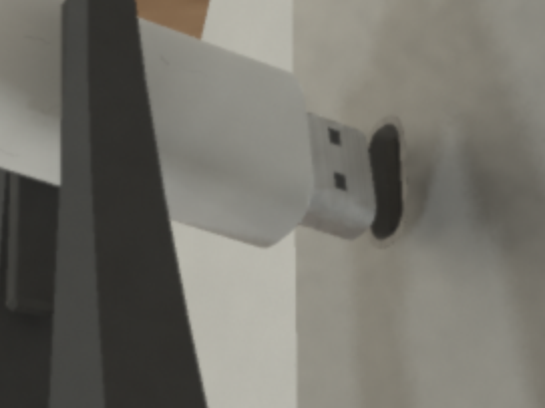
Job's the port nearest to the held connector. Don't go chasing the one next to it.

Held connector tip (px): (355, 184)
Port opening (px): (385, 181)
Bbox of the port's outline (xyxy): [368, 123, 403, 240]
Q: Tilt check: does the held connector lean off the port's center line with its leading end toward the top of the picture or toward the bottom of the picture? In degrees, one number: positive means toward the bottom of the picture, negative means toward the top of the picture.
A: 4.7
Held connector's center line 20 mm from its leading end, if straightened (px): (167, 141)
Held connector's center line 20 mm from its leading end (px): (179, 125)
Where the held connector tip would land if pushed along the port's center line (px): (384, 191)
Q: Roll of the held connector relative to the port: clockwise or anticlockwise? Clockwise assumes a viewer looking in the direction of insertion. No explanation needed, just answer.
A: Anticlockwise
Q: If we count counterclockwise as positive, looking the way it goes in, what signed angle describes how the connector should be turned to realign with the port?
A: -11.3°
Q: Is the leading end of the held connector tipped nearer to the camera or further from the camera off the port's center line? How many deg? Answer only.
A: 4.6 degrees further
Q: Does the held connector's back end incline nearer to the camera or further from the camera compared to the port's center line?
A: Nearer
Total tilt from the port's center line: 6.6 degrees
